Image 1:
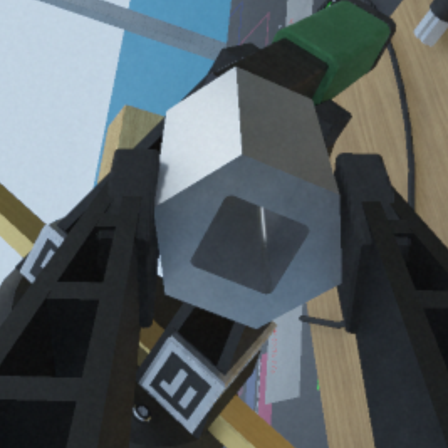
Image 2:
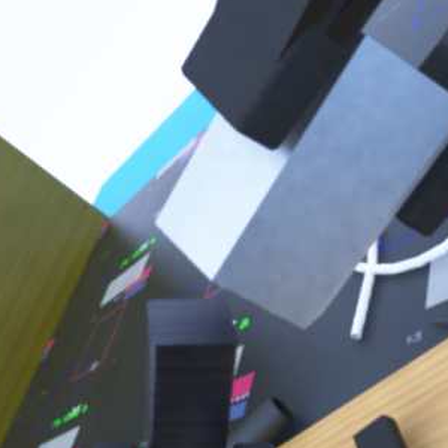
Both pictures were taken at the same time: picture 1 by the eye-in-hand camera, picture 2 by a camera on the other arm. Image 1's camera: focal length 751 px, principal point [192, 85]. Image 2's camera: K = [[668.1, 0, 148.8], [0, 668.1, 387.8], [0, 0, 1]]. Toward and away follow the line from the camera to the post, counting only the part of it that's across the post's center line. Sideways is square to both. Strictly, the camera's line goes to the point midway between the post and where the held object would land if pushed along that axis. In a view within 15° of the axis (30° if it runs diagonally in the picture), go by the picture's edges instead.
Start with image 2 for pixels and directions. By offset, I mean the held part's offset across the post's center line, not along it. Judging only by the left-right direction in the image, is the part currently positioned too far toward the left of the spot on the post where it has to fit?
No
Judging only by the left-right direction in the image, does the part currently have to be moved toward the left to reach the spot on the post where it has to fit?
Yes
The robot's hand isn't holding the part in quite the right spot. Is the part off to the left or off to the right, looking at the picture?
It's off to the right.
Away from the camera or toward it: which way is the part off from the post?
away
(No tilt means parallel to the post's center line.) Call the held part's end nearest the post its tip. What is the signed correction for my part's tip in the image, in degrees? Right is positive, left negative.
27°
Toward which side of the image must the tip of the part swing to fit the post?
Right
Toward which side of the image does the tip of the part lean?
Left
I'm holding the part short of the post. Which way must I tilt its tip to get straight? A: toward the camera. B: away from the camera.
B
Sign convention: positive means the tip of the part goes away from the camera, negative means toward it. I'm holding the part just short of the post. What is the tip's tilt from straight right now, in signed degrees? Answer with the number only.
-12
